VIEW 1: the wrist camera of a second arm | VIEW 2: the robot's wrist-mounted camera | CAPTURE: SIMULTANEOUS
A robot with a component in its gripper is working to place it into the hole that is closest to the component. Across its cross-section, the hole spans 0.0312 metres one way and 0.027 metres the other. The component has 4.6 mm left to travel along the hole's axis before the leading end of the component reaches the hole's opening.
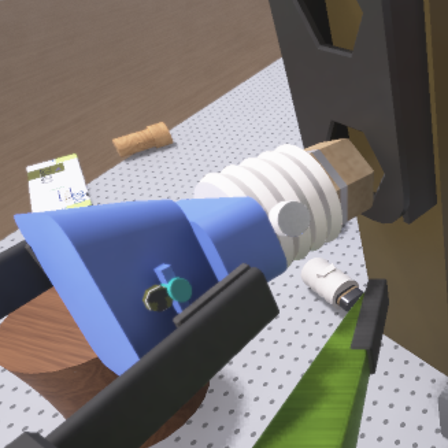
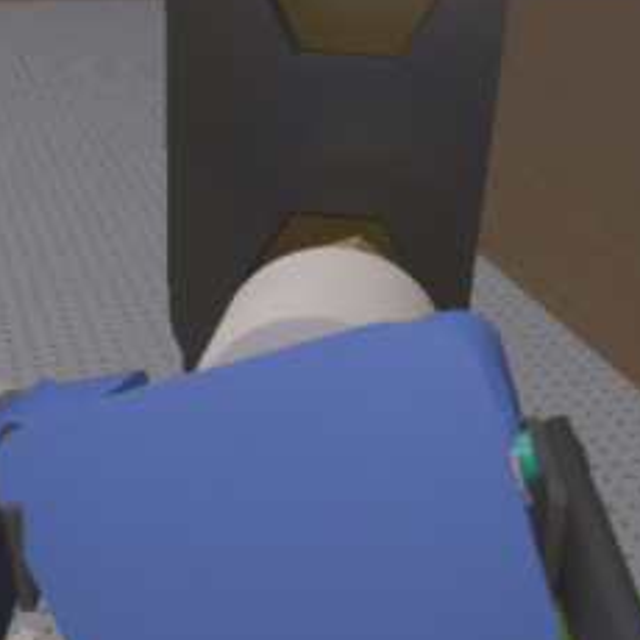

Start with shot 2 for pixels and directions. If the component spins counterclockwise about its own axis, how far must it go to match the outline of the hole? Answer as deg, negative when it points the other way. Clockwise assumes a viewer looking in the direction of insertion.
-22
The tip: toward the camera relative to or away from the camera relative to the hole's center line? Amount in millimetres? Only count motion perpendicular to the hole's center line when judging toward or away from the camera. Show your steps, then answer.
Shot 2: tip at x=341, y=314, hole at x=331, y=291
Shot 1: tip at x=348, y=173, hole at x=352, y=160
Let g be the gap along the axis, d the offset away from shot 2's camera, and s the offset to the right in shot 2
s ≈ 2.9 mm
In shot 2 it looks 3.3 mm out along the axis: 0.4 g + 0.92 d - 0.02 s = 3.3
In shot 1 it looks 3.5 mm out along the axis: 0.85 g + 0.38 d - 0.36 s = 3.5
Solving: g = 4.6 mm, d = 1.6 mm
=> away, 1.6 mm
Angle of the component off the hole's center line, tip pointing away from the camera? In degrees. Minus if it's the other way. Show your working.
If it were straight, the component would be seen about 25° from end-on
It's seen about 20° from end-on
Its tail end leans 25 - 20 = 5° toward the camera, so its tip points away from the camera
=> 5
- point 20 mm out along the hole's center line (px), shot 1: x=308, y=185
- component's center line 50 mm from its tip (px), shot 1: x=218, y=237
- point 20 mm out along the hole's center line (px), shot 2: x=317, y=338
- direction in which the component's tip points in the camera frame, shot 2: [0.14, -0.43, 0.89]
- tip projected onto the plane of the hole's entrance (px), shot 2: x=344, y=303
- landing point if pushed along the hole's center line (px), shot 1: x=358, y=167
